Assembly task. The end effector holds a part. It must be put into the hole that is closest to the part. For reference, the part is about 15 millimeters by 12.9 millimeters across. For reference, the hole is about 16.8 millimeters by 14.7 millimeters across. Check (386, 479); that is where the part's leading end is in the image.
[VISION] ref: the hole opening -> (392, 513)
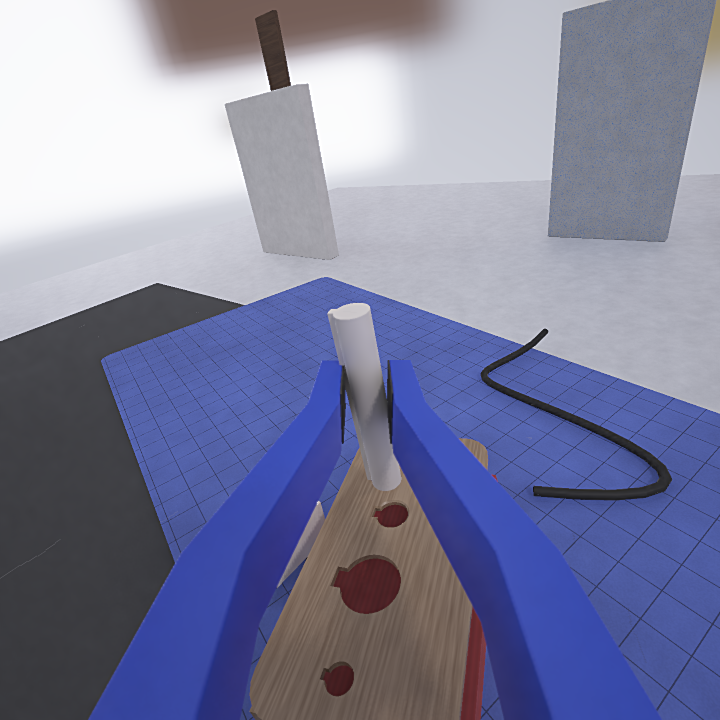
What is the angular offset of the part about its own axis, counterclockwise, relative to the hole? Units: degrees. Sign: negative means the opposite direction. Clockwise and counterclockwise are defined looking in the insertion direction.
-2

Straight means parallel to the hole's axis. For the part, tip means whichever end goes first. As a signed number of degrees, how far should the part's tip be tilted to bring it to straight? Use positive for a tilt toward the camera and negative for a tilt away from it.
+3°

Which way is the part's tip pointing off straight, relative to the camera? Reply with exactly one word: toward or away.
away

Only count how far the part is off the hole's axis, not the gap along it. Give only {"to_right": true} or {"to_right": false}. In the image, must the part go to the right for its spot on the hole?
{"to_right": false}

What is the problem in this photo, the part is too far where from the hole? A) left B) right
B

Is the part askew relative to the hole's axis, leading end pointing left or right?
left

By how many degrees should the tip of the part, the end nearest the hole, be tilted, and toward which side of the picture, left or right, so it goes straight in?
3° to the right
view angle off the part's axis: 44°
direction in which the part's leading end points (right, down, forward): [0.18, 0.84, 0.50]
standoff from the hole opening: 22 mm
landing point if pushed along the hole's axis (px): (396, 513)
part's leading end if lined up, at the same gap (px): (382, 479)
